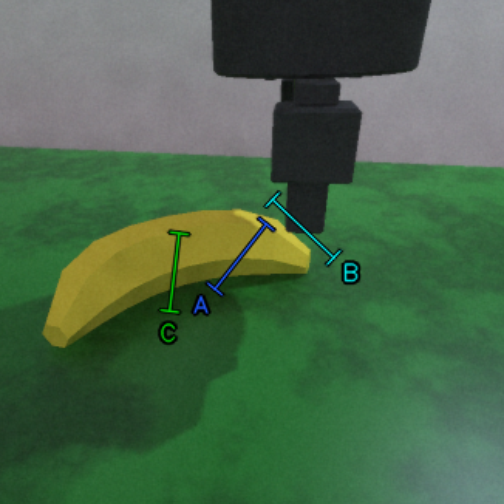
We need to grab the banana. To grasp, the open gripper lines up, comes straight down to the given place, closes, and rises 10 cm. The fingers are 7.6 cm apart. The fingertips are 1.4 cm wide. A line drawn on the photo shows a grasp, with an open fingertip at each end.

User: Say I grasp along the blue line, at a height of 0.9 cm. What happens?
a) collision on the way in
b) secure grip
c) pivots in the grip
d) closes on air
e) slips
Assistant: b
